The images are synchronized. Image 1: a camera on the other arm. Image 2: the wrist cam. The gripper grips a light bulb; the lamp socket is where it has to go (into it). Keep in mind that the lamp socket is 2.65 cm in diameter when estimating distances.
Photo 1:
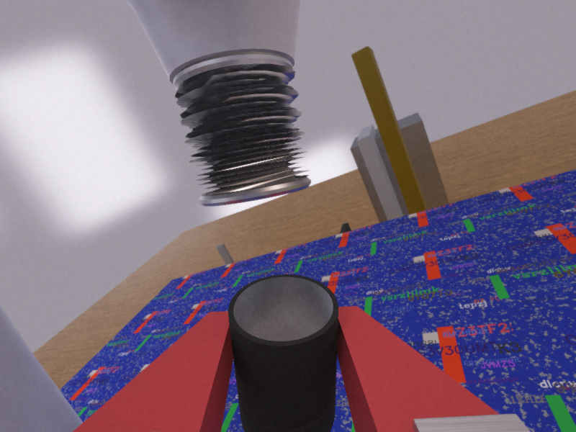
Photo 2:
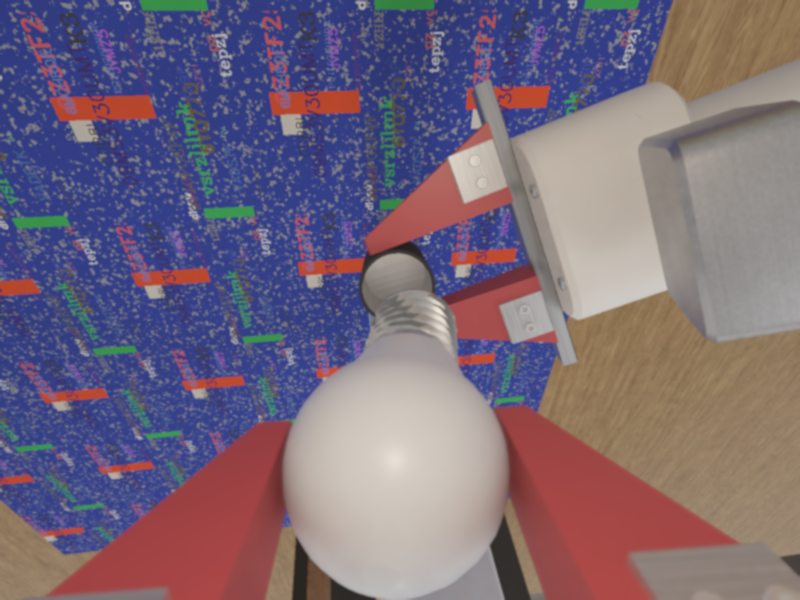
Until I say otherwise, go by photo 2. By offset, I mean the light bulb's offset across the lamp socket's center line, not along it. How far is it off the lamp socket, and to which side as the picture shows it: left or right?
3.5 mm to the right
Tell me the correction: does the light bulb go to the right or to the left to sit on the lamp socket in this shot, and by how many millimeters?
To the left, 3.5 millimeters
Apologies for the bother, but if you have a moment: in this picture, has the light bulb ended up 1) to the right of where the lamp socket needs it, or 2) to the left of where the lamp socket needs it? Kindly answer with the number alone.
1
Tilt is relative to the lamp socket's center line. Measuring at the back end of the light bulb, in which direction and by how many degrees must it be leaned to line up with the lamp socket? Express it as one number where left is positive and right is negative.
-10°
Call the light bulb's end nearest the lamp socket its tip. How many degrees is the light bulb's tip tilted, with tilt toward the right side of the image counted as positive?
10°
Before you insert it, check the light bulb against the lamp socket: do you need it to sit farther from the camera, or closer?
Closer
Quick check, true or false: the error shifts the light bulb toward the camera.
False
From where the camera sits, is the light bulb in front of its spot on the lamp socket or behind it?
behind
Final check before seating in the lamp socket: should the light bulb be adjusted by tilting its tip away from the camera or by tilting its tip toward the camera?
It should be adjusted by tilting its tip 10° away from the camera.
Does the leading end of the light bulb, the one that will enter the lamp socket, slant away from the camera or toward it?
toward
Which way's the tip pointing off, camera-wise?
Toward the camera.
